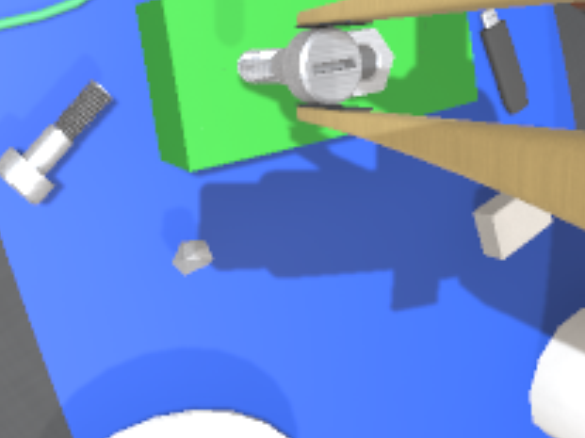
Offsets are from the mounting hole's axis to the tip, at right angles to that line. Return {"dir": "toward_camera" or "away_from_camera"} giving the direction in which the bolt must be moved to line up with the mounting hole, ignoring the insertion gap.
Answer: {"dir": "away_from_camera"}

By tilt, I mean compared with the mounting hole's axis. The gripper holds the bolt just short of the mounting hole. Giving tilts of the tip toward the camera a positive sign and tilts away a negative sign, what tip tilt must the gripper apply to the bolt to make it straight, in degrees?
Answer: -4°
